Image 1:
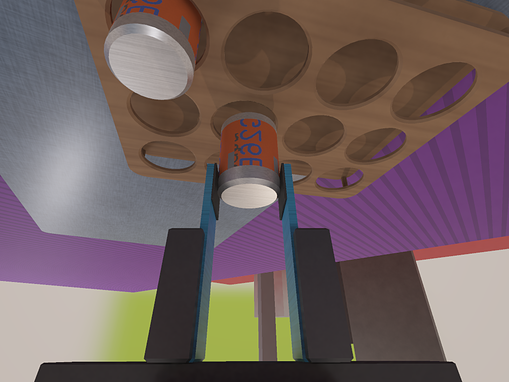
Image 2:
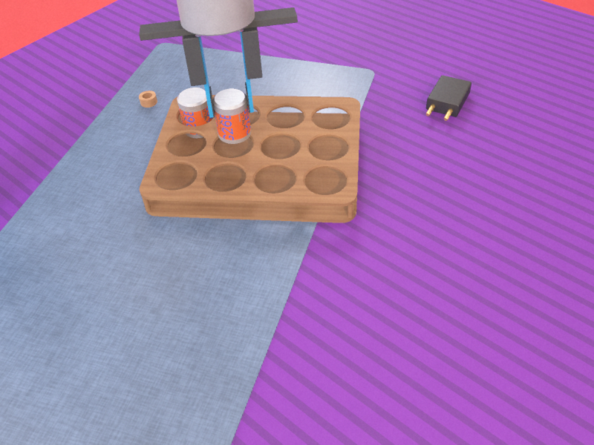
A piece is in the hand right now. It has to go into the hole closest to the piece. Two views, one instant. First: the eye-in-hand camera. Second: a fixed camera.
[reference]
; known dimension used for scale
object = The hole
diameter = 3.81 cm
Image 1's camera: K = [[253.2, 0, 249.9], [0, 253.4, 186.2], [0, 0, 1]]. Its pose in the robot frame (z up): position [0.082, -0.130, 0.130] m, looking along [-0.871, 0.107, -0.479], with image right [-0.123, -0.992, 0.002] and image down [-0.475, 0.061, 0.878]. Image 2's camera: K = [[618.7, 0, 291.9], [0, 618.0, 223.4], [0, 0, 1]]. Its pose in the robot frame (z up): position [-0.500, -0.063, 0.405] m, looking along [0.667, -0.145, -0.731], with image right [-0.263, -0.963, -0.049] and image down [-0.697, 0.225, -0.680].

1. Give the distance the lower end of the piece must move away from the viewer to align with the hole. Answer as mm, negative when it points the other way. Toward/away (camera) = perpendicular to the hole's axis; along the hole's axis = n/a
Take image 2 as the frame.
-5
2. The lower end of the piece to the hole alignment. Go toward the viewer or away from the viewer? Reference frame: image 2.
Toward
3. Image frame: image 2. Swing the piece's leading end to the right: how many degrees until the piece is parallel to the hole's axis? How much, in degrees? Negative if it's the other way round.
0.3
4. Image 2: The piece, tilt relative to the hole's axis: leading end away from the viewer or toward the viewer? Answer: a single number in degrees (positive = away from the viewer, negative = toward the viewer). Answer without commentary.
0.2
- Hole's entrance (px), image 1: (244, 126)
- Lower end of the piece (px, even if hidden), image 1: (248, 129)
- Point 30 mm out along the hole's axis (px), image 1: (243, 168)
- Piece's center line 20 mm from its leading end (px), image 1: (248, 158)
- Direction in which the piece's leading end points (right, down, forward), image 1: [-0.01, -0.88, 0.48]
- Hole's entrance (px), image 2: (233, 143)
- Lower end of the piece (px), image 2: (234, 134)
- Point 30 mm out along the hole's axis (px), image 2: (229, 118)
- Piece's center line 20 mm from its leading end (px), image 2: (232, 118)
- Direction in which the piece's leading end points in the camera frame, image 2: [0.04, 0.68, 0.73]
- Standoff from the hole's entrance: 7 mm
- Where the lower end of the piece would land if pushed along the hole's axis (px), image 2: (235, 140)
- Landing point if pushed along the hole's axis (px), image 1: (248, 120)
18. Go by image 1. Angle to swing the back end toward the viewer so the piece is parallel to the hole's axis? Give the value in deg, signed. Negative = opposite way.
0.2
